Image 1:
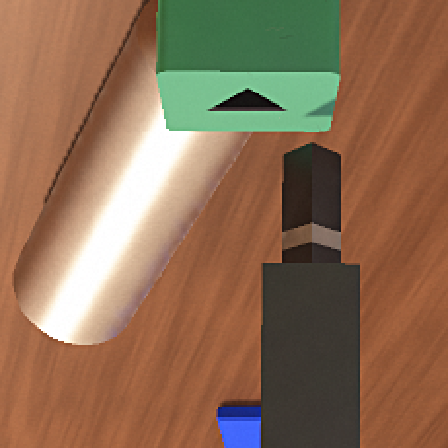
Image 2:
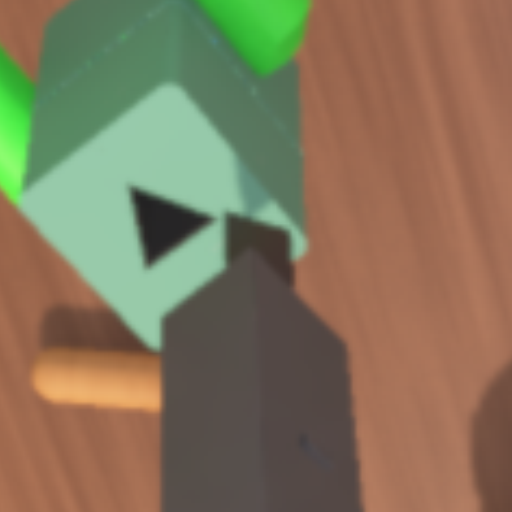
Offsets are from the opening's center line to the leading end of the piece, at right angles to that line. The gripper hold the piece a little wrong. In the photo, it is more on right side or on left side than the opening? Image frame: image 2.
Right side

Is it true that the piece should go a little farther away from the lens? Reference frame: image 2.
Yes

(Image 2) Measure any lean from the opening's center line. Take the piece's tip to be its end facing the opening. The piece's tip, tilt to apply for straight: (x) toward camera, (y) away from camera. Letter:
y

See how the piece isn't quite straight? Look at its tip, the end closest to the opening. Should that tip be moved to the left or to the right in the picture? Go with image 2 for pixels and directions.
Right

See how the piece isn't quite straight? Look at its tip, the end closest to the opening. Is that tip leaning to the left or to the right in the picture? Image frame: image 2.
Left

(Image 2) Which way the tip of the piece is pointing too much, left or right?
It points too much to the left.
